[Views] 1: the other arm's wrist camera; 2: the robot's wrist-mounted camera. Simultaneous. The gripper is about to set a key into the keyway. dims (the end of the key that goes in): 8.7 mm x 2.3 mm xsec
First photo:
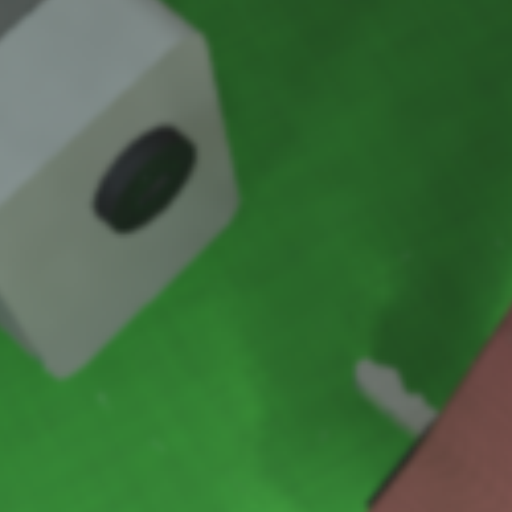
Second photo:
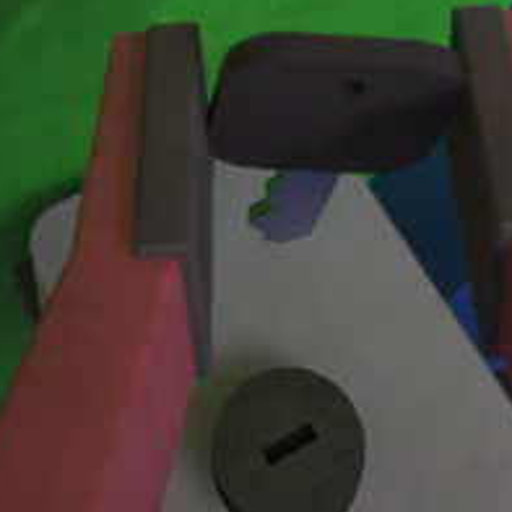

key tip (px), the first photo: (360, 365)
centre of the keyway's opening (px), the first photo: (155, 187)
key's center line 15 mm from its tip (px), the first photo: (411, 410)
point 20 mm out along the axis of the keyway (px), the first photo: (223, 246)
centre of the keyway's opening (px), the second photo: (289, 444)
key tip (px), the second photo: (274, 233)
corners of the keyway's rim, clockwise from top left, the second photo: (260, 450), (309, 422), (317, 438), (268, 467)
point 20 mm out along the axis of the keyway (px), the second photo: (297, 393)
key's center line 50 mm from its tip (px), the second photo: (356, 50)
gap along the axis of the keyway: 57 mm
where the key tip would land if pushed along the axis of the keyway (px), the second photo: (256, 404)
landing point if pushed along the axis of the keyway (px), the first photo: (166, 198)

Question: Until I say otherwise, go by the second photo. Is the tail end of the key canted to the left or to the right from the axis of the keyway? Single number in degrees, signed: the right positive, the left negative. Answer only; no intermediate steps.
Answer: 8

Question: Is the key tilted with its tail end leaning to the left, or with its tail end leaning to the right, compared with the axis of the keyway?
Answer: right

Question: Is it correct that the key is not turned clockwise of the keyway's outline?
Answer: No

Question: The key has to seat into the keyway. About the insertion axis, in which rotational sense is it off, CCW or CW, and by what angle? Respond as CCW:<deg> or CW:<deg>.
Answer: CW:27

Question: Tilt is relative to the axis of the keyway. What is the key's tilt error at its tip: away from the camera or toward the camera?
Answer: The tip is off by 6° away from the camera.

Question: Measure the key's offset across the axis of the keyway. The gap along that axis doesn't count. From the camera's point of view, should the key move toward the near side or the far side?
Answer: Toward the near side.

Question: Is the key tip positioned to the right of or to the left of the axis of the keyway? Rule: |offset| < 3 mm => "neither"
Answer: left

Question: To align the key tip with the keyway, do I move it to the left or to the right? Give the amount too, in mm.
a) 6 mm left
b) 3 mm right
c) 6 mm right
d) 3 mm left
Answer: c
